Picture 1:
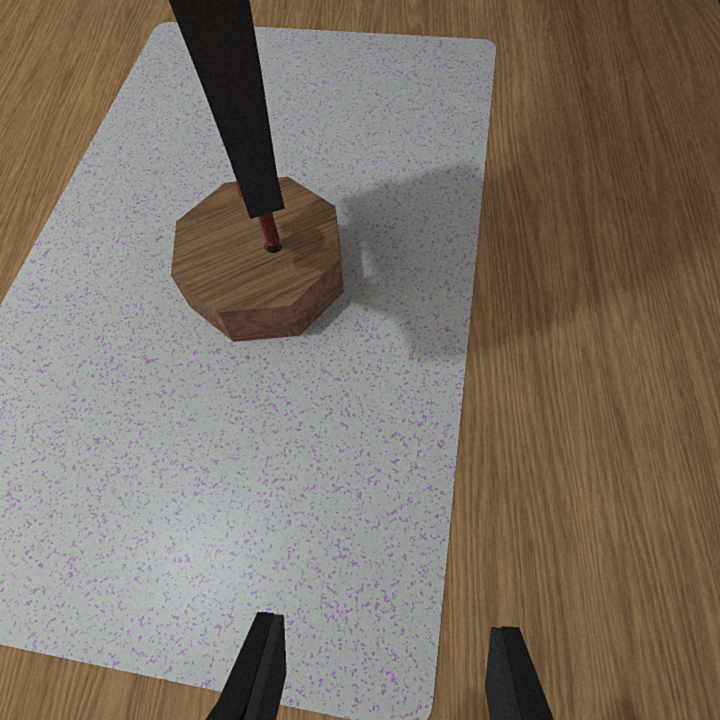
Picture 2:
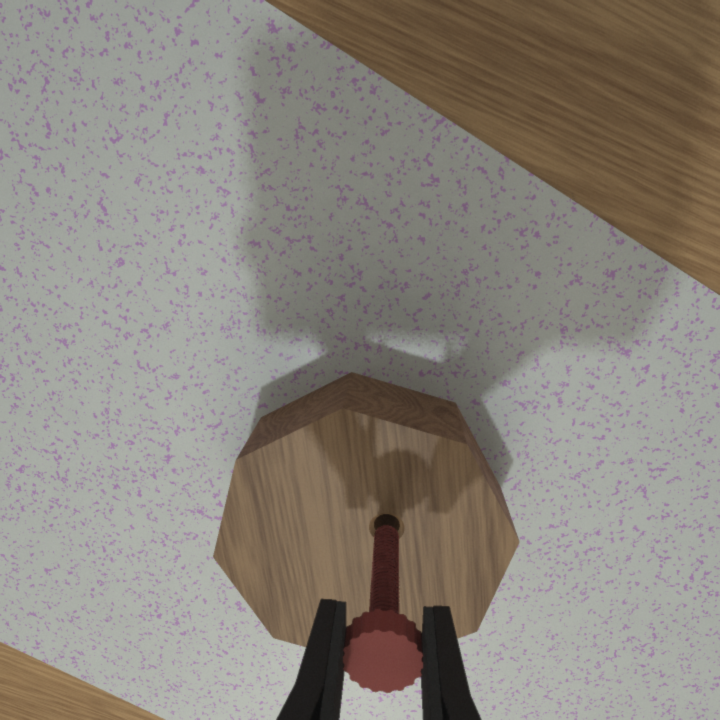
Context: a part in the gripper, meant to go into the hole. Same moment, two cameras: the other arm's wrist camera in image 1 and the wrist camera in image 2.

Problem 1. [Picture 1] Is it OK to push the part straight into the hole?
Yes. It's lined up and straight, so guide it straight in.
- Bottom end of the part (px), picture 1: (272, 241)
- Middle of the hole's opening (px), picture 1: (274, 245)
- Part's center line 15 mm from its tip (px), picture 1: (267, 222)
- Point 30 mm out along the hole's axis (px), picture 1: (263, 207)
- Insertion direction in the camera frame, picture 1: [0.05, 0.46, 0.89]
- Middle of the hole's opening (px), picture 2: (386, 527)
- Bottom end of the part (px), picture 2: (386, 535)
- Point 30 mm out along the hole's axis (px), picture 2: (384, 597)
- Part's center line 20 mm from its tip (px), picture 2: (385, 580)
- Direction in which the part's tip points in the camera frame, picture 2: [0.07, -0.32, 0.95]
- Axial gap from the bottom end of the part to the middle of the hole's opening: 4 mm
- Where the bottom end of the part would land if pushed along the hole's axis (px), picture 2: (386, 527)
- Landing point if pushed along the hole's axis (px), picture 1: (274, 245)
